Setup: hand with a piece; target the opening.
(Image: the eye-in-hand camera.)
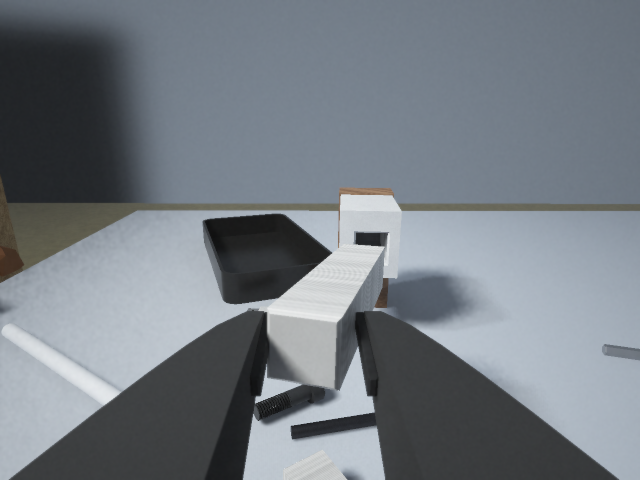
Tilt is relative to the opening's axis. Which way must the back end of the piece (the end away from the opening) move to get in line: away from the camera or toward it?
Away from the camera
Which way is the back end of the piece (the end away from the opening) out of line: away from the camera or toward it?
Toward it
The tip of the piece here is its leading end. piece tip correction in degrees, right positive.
-10.3
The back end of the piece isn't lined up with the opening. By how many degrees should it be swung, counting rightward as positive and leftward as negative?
+10.3°
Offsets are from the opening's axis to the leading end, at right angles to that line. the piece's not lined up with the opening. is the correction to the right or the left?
to the right
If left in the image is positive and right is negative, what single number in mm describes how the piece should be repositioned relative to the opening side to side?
-5 mm
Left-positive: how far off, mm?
5 mm
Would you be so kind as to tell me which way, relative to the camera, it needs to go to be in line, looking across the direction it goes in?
Away from the camera
